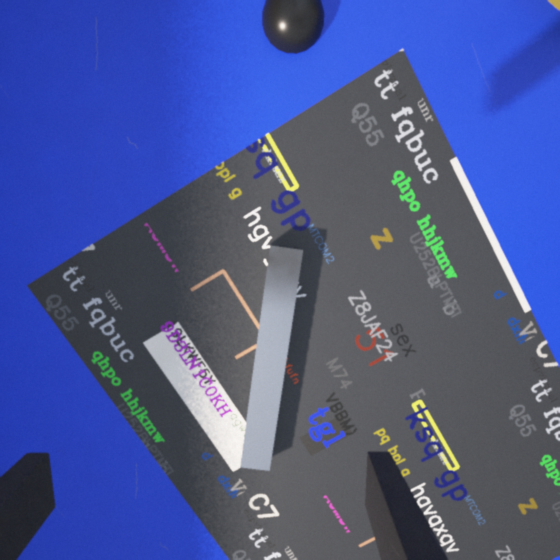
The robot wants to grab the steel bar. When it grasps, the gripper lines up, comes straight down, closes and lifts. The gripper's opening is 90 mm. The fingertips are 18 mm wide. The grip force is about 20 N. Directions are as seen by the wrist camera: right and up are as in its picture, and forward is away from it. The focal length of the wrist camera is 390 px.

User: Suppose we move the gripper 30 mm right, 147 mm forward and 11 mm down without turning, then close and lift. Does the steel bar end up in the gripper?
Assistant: Yes.

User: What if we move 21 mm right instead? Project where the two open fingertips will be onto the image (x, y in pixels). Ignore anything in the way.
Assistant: (124, 480) and (438, 479)

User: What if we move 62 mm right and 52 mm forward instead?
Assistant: (273, 417) and (487, 416)

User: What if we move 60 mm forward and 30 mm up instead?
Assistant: (131, 341) and (336, 341)

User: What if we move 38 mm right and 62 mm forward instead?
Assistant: (220, 409) and (421, 408)

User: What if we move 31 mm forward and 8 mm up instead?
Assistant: (102, 414) and (347, 413)

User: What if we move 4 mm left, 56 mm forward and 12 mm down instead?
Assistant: (118, 442) and (328, 442)

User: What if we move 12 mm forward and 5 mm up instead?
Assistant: (75, 443) and (357, 442)
